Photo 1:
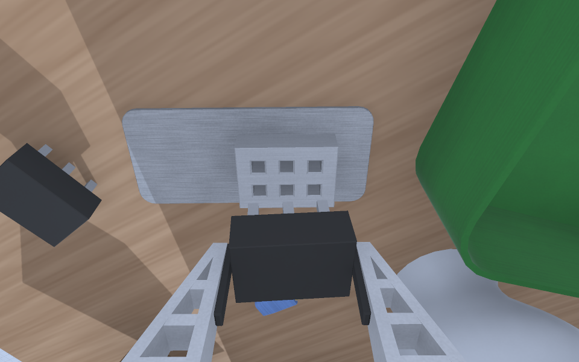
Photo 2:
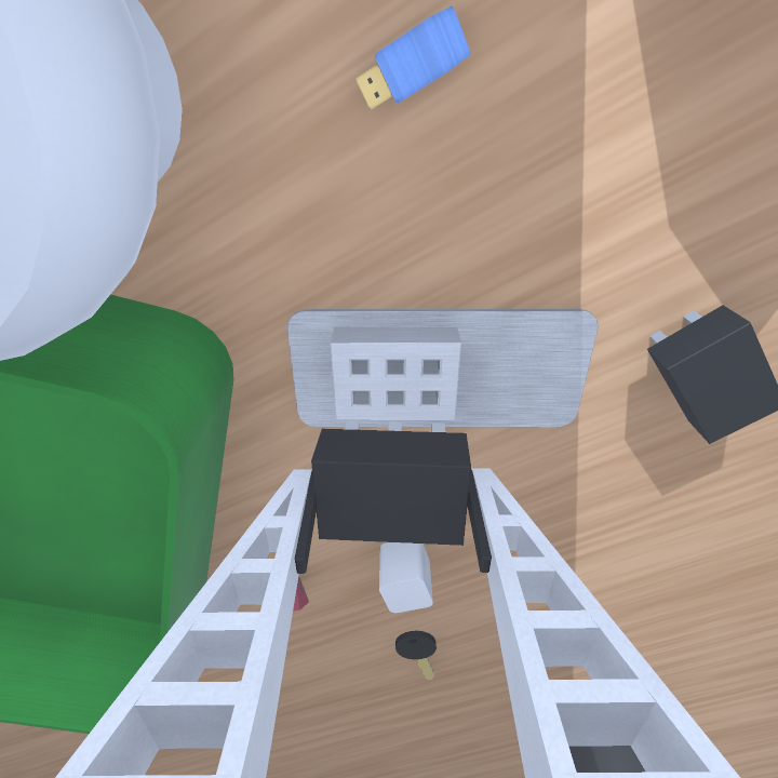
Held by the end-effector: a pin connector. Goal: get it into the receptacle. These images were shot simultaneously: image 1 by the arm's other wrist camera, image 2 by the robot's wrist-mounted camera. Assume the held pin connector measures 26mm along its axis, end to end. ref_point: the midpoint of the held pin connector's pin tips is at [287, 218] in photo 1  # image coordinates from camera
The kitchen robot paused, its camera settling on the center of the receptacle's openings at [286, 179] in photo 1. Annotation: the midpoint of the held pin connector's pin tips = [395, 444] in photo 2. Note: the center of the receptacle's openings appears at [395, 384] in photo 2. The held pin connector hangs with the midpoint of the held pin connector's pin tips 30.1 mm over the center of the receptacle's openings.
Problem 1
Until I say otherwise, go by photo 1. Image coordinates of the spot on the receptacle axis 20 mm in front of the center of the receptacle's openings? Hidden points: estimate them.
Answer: [287, 207]
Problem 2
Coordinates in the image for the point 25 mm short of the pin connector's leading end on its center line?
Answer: [293, 272]
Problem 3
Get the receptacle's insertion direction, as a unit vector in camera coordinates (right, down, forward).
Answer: [-0.02, -0.54, 0.84]
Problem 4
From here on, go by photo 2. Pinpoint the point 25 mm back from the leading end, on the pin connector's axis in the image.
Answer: [390, 503]
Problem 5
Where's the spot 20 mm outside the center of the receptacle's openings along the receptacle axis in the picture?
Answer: [395, 417]
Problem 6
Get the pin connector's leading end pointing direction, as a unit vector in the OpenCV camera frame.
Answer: [0.06, -0.48, 0.88]
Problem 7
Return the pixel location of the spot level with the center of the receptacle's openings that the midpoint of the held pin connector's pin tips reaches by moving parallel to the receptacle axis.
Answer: [395, 390]
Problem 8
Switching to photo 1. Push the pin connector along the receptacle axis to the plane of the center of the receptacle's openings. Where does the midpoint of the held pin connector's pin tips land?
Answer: [286, 174]
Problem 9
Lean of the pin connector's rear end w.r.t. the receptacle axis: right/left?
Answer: Right
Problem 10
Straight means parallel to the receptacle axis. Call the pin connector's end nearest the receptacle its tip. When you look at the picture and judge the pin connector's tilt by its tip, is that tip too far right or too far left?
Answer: The tip is too far left.
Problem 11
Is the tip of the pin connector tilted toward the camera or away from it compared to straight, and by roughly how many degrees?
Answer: Toward the camera, 2.8°
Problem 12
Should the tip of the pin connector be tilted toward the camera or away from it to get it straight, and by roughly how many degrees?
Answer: Away from the camera, 2.8°
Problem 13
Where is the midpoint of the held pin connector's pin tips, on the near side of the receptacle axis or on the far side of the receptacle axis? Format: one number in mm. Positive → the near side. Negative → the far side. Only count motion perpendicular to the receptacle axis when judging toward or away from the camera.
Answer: 2.5
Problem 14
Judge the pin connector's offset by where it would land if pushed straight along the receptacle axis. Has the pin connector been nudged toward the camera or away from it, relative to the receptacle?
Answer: Toward it
